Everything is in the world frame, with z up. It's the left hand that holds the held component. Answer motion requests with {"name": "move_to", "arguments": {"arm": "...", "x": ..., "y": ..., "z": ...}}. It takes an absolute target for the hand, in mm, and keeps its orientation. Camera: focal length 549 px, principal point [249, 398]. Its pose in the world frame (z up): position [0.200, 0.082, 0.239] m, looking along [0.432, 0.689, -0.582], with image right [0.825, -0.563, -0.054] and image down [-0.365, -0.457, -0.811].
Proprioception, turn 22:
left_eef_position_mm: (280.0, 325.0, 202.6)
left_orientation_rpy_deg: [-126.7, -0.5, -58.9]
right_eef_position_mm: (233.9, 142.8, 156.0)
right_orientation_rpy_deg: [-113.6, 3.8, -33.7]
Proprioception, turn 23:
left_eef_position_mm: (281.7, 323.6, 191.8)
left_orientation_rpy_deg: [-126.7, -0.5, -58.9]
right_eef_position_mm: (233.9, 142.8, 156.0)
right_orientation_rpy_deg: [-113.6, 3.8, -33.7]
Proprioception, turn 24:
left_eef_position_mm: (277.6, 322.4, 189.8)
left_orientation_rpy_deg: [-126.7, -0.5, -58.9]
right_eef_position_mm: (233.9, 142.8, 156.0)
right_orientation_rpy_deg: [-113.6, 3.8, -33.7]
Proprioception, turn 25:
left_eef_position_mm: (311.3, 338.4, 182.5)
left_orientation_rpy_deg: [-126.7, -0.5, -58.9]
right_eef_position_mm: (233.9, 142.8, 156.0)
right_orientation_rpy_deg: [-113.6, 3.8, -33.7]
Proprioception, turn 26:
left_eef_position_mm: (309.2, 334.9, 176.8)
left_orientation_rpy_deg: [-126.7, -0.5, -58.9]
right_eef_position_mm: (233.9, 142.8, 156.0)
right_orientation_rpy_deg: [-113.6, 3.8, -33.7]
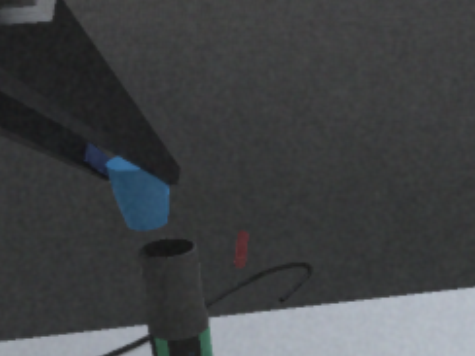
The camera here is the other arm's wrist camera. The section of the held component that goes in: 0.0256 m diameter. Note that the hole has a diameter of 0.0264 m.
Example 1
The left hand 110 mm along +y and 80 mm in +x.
{"name": "move_to", "arguments": {"arm": "left", "x": 389.2, "y": 444.9, "z": 176.8}}

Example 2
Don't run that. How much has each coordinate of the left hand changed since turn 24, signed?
(31.6, 12.5, -13.0)
